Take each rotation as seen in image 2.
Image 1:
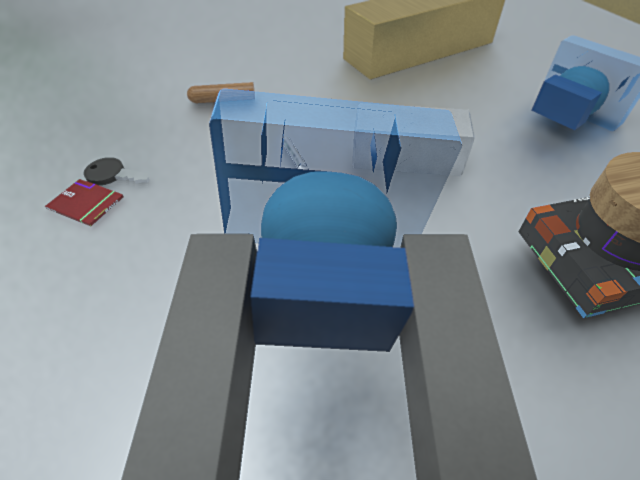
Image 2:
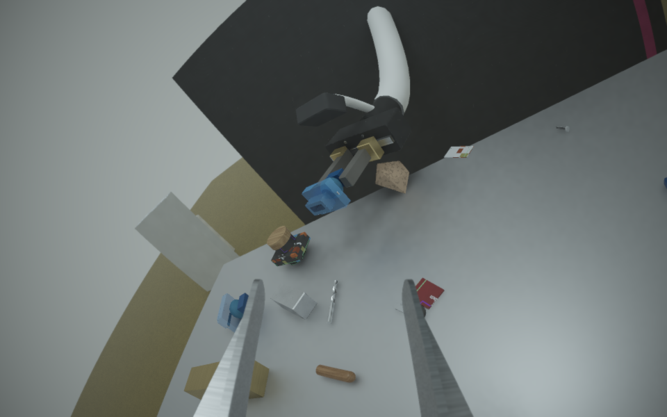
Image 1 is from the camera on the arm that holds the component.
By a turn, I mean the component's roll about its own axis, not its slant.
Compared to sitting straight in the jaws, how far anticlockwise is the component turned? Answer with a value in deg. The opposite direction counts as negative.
6

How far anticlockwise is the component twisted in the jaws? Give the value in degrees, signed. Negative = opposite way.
6
